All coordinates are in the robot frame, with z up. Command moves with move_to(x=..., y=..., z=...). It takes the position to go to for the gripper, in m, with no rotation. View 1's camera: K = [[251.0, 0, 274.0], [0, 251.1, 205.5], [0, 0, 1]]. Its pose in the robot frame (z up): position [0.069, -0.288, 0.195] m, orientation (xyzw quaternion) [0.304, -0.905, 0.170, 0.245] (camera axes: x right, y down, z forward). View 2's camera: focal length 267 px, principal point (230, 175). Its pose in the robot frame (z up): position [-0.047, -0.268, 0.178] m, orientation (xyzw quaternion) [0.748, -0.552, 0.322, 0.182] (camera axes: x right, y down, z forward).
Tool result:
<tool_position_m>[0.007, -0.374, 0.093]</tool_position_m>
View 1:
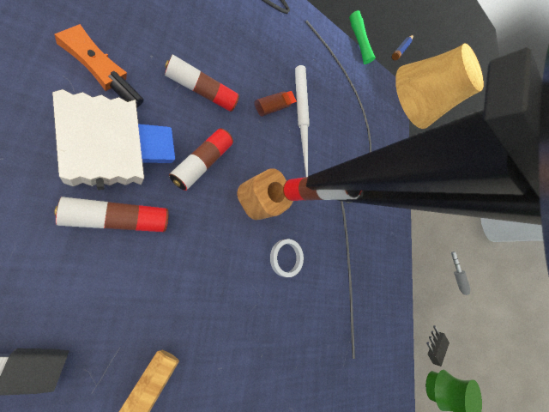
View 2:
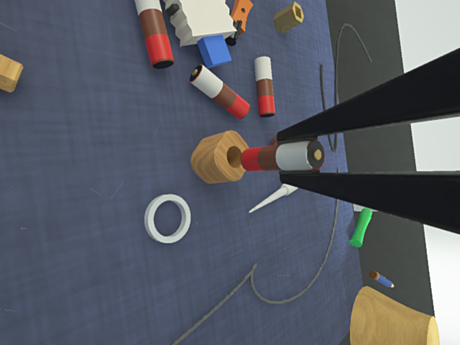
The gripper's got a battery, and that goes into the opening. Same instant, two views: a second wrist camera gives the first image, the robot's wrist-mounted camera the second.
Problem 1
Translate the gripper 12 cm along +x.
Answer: move_to(x=0.127, y=-0.374, z=0.093)
